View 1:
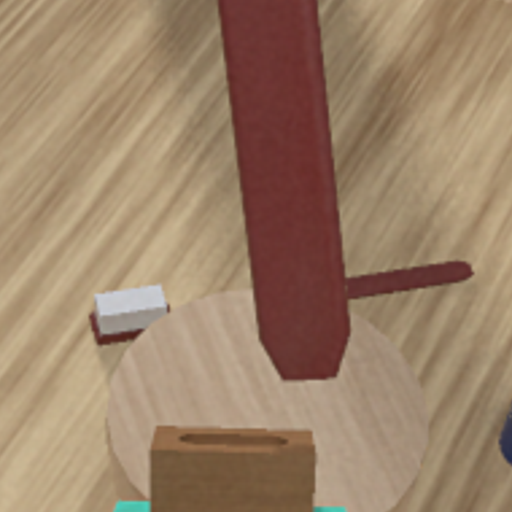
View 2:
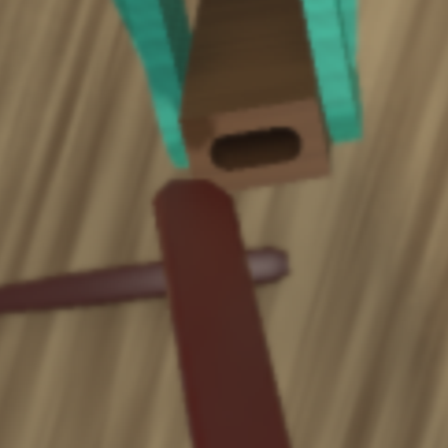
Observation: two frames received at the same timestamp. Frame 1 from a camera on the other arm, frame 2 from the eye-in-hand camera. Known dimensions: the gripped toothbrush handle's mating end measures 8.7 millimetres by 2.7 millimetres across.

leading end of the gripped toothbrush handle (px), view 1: [309, 378]
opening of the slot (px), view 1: [233, 439]
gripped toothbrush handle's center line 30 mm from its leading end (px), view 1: [270, 34]
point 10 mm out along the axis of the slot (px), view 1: [236, 332]
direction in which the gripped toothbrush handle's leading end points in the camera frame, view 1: [0.12, 0.94, 0.31]
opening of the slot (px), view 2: [255, 148]
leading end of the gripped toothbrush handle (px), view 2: [190, 186]
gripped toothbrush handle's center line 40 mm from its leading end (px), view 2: [228, 381]
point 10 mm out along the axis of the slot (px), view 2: [251, 191]
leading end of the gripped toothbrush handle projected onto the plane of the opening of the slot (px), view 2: [194, 161]
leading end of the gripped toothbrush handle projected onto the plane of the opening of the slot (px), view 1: [306, 441]
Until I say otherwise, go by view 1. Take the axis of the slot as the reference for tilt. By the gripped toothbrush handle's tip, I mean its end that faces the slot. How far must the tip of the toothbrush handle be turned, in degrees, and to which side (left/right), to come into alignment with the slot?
9 degrees, left
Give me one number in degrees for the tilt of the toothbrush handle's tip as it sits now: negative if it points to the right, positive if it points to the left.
-9°
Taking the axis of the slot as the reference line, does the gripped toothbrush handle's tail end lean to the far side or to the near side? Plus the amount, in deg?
0 deg
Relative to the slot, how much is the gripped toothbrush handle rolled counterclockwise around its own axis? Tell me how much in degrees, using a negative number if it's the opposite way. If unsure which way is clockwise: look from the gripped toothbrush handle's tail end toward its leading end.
-17
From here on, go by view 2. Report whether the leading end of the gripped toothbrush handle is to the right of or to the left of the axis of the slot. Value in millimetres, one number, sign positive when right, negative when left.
-6.4
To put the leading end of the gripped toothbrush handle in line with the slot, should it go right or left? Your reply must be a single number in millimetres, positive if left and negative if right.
-6.4
